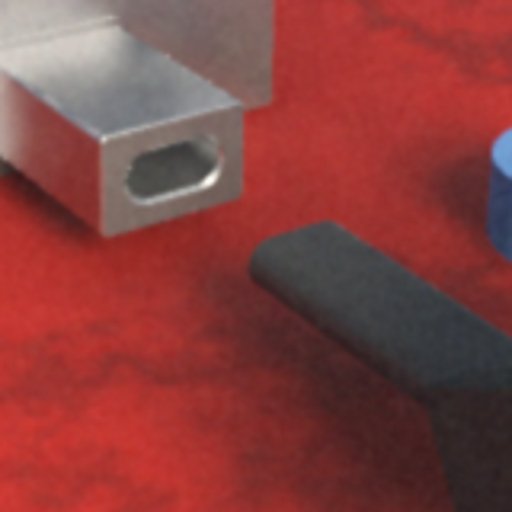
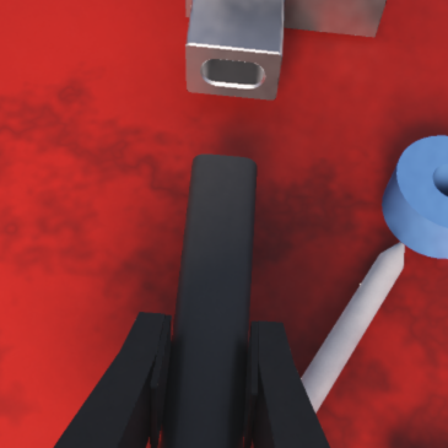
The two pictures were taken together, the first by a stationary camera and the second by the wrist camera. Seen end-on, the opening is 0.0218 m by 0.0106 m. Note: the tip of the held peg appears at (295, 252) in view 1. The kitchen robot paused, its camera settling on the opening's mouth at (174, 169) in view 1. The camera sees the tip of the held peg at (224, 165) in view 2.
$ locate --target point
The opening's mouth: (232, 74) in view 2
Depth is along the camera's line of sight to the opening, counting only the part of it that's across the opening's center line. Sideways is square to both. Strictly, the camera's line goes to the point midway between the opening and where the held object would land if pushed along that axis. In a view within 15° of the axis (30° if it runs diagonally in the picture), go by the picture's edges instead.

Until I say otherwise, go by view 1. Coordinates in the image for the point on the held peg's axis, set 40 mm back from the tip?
(437, 351)
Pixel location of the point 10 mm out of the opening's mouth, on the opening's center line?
(202, 188)
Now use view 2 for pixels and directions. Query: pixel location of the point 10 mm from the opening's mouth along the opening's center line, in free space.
(231, 94)
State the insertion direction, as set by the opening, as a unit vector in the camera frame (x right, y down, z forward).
[0.04, -0.89, 0.45]
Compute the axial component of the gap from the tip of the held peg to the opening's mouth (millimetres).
41.1 mm
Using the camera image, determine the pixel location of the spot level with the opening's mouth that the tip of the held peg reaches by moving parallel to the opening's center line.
(232, 73)
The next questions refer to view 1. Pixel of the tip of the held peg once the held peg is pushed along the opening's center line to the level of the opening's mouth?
(174, 168)
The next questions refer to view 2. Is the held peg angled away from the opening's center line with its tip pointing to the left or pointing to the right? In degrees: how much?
0°
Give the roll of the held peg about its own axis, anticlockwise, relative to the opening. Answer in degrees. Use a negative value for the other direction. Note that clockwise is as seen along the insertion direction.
0
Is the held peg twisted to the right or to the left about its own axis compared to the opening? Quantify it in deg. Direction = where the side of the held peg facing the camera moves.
0°
